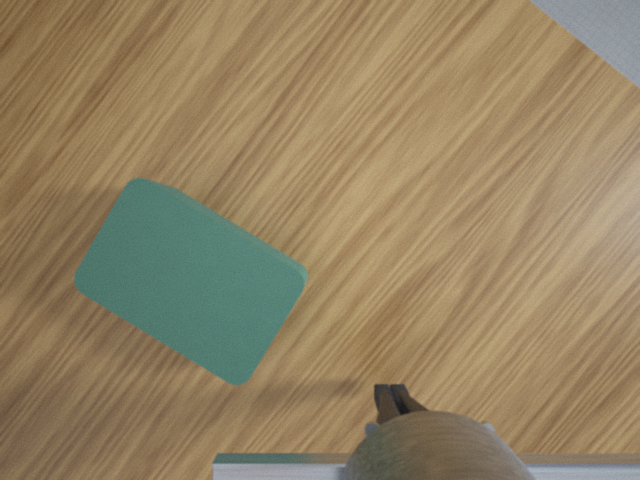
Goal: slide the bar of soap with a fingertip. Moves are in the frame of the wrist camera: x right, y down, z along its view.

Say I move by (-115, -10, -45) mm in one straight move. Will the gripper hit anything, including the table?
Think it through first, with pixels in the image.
Path of the gripper's tip: (389, 391) to (98, 423)
Height above the table: 10 mm to 58 mm
Nothing is in the way.
Answer: No

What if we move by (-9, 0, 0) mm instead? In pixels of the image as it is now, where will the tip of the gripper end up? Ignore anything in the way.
(372, 391)

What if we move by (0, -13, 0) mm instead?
(389, 366)
